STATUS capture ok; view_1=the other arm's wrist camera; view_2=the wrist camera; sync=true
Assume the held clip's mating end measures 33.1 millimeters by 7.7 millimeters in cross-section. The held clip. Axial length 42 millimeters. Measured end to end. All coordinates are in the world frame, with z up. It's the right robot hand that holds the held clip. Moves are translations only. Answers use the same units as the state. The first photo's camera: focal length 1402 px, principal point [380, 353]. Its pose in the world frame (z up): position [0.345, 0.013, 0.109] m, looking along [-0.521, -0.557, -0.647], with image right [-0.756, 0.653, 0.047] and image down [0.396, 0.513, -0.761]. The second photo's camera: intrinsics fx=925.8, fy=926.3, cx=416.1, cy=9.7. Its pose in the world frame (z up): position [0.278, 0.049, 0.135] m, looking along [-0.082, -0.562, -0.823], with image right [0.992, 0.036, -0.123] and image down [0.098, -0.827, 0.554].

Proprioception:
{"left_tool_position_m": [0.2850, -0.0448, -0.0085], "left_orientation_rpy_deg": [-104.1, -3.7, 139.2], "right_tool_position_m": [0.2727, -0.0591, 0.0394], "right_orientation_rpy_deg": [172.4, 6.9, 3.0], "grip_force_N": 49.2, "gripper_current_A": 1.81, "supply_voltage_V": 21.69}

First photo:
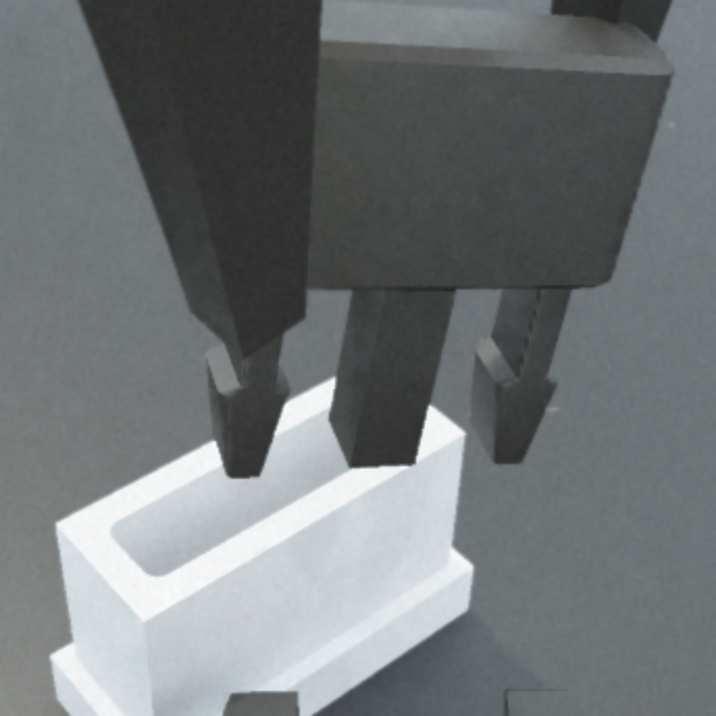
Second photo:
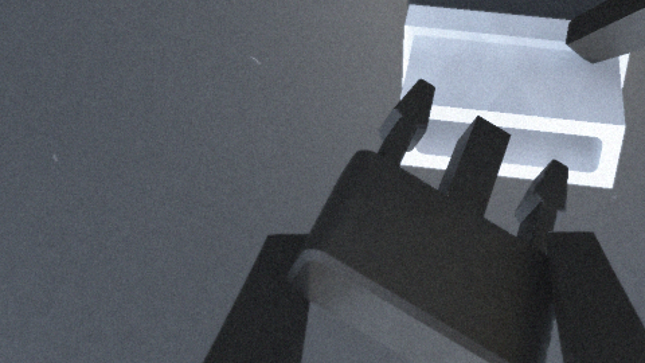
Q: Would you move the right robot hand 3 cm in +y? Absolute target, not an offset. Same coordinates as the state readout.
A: [0.2727, -0.0291, 0.0394]
